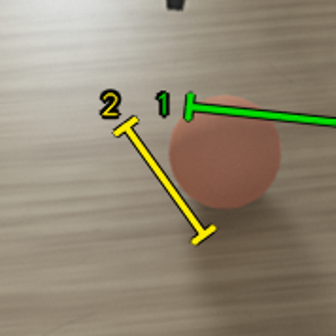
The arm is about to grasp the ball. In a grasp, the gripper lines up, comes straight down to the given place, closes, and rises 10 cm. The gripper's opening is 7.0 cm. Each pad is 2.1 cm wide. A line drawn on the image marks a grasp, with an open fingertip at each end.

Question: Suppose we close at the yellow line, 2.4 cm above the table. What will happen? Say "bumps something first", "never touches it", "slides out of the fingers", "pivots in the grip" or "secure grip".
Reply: slides out of the fingers
